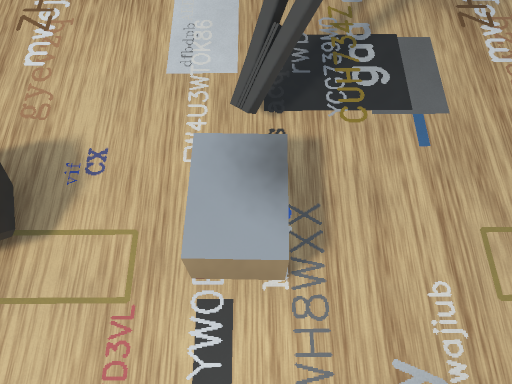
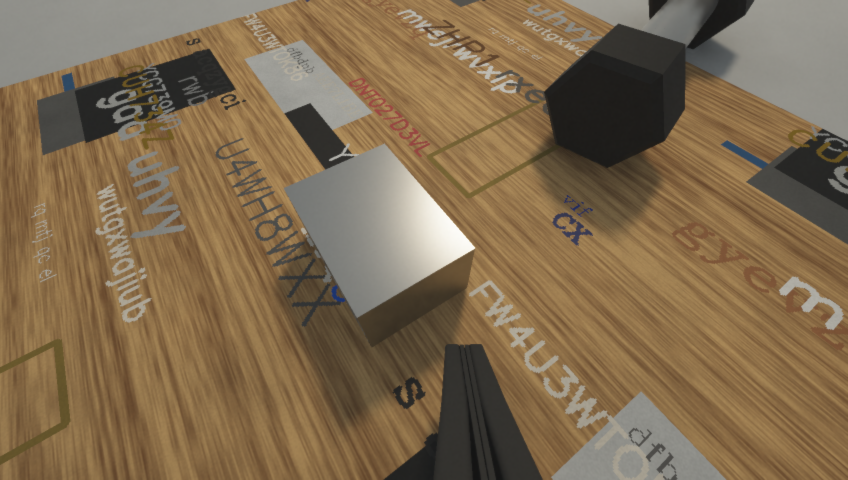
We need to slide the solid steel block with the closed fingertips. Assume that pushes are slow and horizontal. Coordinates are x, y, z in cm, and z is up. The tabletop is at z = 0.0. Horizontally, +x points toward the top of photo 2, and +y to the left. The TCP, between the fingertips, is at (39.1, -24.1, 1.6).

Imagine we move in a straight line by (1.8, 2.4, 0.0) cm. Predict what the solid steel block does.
It slides, and turns clockwise by about 10° (seen from above).

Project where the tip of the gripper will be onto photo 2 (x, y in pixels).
(384, 303)

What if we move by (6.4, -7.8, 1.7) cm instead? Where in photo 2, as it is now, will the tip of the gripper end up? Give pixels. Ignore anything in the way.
(677, 159)

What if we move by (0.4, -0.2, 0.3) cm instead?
(470, 345)
